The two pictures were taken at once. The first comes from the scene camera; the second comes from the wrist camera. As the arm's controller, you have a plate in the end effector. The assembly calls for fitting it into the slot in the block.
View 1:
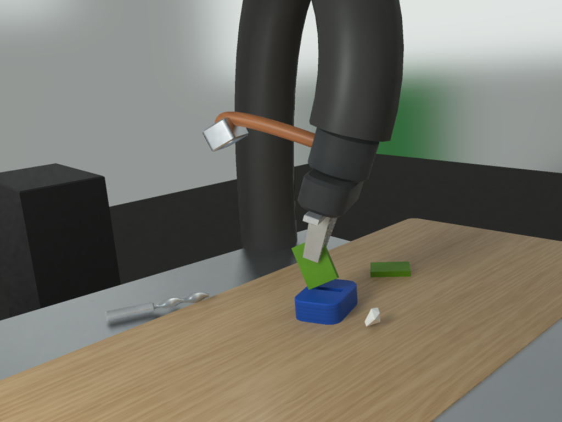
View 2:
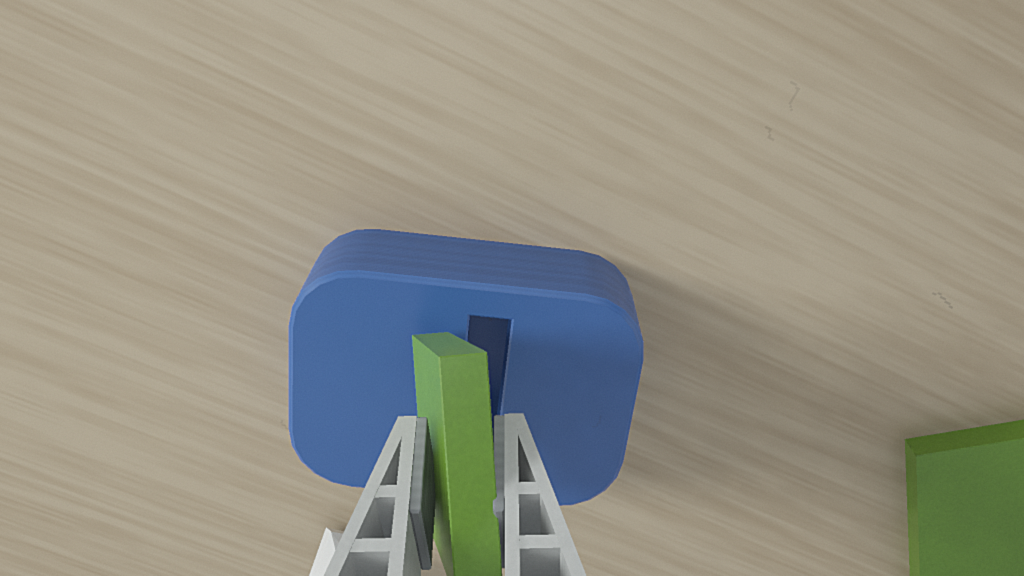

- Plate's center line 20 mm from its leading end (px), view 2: [449, 442]
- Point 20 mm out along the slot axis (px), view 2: [476, 460]
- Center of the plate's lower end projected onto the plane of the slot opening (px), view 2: [440, 396]
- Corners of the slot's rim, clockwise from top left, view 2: [469, 316], [511, 320], [493, 469], [454, 466]
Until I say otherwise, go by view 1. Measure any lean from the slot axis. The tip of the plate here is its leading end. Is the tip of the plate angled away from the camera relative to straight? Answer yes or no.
no
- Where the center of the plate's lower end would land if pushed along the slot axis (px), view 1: [324, 291]
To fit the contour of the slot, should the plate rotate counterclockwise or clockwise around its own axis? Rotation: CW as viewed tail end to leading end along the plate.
Clockwise
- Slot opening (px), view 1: [326, 288]
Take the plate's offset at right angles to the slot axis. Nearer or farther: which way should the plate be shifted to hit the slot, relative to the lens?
Farther
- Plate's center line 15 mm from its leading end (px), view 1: [318, 269]
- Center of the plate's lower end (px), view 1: [323, 283]
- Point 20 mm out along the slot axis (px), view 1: [325, 269]
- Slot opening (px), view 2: [482, 396]
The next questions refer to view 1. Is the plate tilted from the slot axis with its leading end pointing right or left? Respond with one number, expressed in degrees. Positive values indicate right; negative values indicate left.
19.4
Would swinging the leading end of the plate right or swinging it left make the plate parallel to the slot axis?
Left
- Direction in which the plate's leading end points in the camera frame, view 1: [0.38, 0.92, -0.11]
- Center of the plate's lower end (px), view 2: [436, 422]
